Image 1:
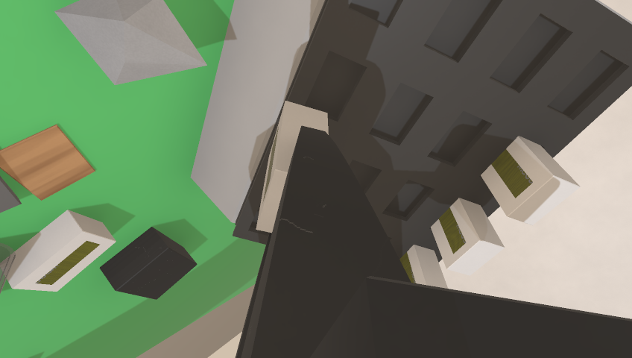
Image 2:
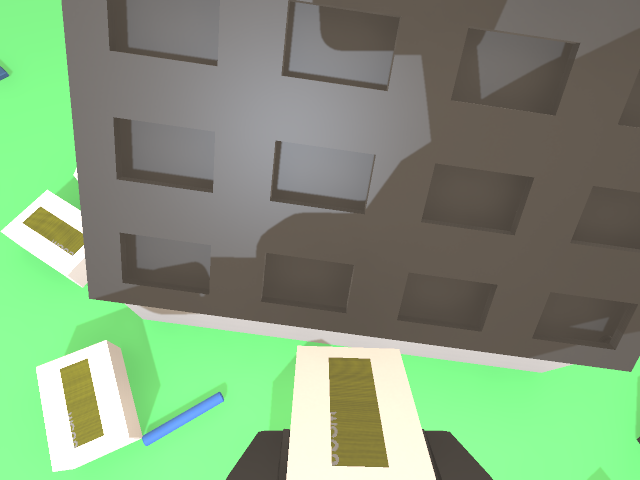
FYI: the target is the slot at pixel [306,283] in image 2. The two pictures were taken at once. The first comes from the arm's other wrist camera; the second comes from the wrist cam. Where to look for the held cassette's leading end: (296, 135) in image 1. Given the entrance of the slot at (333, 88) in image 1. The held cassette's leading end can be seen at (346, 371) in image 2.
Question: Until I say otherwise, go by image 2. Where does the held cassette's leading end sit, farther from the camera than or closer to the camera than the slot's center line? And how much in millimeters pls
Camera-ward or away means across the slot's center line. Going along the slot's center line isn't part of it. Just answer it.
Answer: 14 mm farther
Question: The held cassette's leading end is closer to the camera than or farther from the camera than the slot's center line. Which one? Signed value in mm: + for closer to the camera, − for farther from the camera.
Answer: -14
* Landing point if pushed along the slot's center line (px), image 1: (298, 106)
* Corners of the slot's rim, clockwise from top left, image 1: (329, 50), (367, 67), (337, 121), (303, 108)
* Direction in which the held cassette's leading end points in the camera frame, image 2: [0.00, -0.39, 0.92]
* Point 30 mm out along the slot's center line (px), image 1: (338, 120)
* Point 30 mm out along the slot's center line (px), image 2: (299, 335)
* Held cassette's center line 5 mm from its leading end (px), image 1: (296, 142)
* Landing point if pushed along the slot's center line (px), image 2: (344, 319)
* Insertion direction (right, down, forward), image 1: [-0.02, -0.64, 0.77]
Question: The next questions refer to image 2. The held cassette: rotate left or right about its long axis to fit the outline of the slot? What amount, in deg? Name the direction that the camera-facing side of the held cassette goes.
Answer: 5.5° right
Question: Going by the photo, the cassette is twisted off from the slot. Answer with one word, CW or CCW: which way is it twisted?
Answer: CCW
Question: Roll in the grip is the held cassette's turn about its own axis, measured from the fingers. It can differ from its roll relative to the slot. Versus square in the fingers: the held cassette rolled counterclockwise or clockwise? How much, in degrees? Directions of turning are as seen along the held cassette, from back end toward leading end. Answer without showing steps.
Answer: 2.2° clockwise
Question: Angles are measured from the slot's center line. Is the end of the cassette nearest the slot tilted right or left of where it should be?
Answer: left
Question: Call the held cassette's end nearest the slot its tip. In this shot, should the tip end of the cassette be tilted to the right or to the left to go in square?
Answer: It should be tilted to the right.
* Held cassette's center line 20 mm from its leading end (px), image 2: (351, 426)
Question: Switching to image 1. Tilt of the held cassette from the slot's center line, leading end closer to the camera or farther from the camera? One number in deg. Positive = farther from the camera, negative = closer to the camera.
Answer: -1.8
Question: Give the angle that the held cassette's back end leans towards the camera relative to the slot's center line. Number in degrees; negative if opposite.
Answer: -1.8
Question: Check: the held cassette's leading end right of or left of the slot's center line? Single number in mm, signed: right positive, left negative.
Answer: -17
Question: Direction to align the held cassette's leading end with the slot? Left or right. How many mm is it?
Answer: 17 mm right
